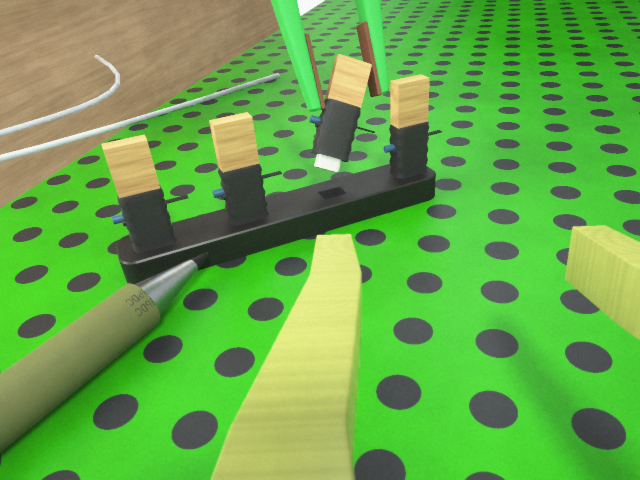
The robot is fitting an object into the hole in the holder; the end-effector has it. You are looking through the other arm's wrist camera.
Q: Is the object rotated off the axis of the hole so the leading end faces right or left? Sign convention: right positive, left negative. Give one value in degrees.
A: -19

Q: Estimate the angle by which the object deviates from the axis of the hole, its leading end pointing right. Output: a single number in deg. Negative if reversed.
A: -19

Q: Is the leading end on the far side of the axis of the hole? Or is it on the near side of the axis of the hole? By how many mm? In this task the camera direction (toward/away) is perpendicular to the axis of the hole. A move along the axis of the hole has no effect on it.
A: 4.4 mm to the far side

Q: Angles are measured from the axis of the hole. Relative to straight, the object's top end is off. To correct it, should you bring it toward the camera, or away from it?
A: toward

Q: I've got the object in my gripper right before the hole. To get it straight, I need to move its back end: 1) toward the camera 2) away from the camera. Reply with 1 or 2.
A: 1

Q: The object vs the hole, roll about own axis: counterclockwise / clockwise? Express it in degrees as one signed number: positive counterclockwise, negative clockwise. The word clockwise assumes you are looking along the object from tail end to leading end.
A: -15
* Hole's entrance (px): (332, 192)
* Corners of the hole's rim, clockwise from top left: (317, 191), (339, 185), (347, 192), (324, 199)
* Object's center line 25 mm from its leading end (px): (339, 117)
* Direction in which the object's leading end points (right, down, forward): [-0.25, 0.96, 0.10]
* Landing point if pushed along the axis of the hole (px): (327, 188)
